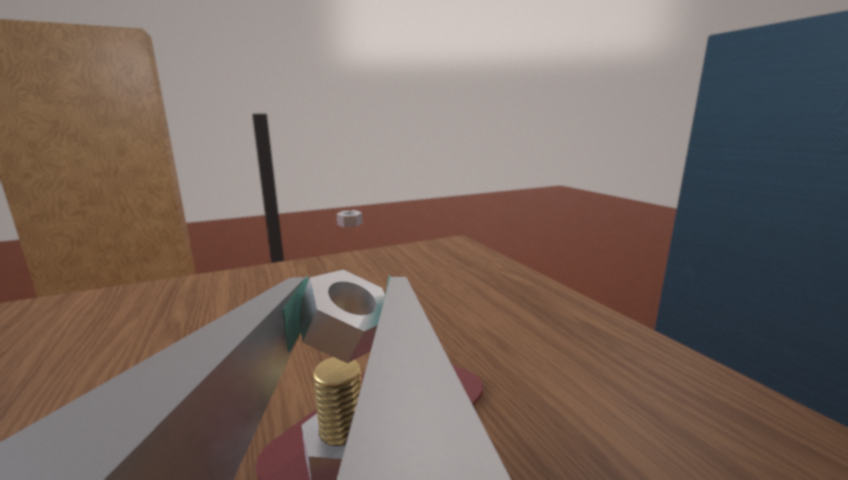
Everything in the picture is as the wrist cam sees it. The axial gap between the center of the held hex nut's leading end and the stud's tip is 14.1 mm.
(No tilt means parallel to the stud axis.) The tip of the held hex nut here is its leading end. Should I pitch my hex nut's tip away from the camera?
No.
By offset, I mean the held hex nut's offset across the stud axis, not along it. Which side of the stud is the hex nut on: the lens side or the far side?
the far side
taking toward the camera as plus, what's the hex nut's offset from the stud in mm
-1.3 mm
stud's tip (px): (337, 368)
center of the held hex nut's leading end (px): (337, 329)
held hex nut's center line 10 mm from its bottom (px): (348, 306)
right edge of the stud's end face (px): (358, 365)
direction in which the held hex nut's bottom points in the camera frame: [-0.43, 0.82, 0.37]
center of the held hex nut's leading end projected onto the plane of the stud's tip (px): (340, 365)
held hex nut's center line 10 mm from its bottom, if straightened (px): (335, 301)
